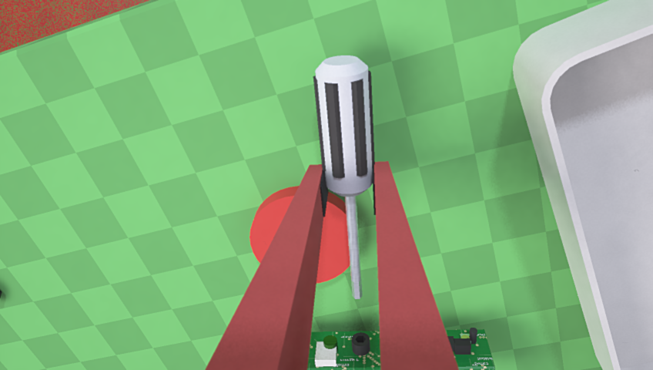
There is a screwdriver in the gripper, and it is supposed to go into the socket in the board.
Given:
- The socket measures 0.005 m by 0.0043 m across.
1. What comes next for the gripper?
It's lined up and straight, so slide it straight in.

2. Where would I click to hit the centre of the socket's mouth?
[360, 339]

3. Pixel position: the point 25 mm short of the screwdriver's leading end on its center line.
[354, 250]

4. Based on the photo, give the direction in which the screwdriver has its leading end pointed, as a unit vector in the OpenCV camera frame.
[0.08, 0.87, 0.49]

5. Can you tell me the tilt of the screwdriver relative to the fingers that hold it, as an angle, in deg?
89

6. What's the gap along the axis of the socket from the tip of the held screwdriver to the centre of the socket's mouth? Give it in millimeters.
26.1 mm

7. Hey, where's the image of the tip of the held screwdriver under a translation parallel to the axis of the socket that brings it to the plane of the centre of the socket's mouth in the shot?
[360, 338]
